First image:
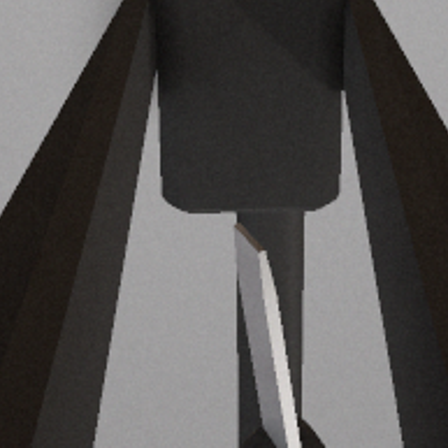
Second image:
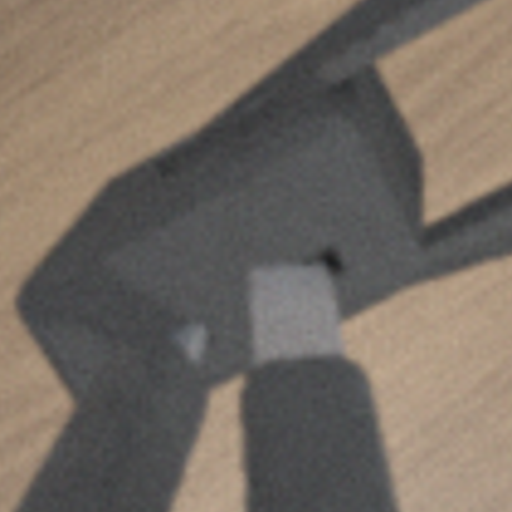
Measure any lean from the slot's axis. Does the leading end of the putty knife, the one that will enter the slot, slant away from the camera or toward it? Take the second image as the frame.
toward
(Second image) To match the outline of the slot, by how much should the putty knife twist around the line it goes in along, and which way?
Anticlockwise, 26.3°.
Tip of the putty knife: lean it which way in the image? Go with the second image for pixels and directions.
Right
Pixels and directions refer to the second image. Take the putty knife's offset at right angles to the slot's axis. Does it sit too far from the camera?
No.
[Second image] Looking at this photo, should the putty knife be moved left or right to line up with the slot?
It should be moved right.
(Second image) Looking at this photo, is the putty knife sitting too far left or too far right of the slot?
It's sitting too far left.
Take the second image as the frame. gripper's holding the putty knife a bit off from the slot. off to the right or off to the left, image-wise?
to the left
